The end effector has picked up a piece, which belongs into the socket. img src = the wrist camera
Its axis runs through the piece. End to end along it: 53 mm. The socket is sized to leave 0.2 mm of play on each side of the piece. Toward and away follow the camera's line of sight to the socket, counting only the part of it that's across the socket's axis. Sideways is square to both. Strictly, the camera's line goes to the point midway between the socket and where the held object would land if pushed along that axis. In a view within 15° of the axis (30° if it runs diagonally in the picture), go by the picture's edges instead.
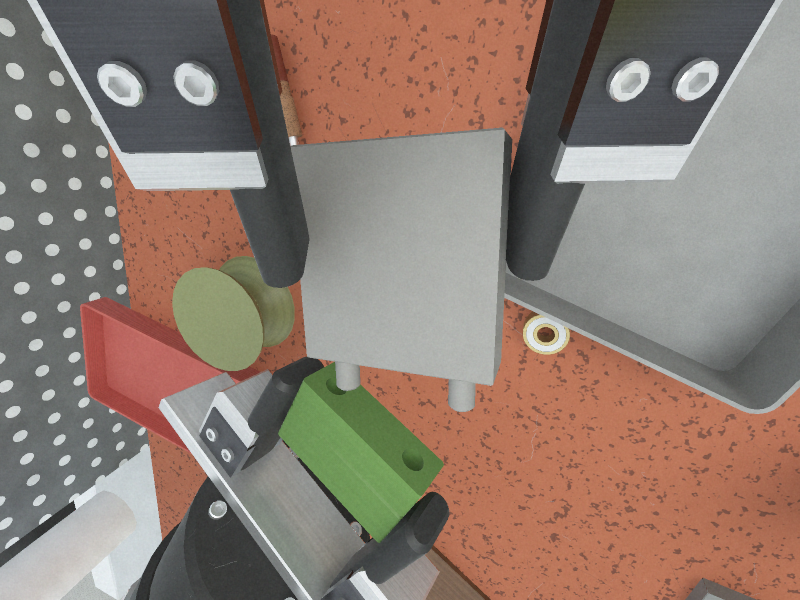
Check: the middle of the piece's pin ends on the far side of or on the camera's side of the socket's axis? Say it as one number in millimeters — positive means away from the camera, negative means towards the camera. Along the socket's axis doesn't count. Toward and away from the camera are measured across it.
-5.1
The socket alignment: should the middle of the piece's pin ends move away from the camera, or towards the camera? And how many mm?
away, 5.1 mm
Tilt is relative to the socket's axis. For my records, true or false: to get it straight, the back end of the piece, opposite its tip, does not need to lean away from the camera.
True
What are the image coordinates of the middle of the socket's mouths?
(373, 421)
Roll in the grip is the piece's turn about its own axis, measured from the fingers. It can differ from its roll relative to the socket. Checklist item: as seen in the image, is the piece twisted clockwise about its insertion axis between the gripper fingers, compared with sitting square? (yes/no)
Yes
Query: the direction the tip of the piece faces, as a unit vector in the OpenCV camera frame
[0.02, 0.97, 0.25]
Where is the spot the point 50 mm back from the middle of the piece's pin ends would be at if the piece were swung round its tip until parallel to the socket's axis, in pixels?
(537, 197)
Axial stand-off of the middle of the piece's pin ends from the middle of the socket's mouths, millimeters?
16.4 mm
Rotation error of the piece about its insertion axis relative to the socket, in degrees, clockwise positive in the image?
-8.8
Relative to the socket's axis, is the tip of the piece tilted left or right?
right
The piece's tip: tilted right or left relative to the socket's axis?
right
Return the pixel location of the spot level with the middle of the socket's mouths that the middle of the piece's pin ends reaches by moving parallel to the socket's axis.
(372, 439)
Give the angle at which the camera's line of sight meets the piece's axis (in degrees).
61.4 degrees
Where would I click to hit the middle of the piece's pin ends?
(401, 395)
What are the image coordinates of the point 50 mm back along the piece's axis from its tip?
(397, 159)
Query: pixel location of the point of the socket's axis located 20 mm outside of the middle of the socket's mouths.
(408, 368)
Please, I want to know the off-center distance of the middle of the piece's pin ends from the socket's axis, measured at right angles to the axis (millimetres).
5.6 mm
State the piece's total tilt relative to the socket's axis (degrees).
31.6 degrees
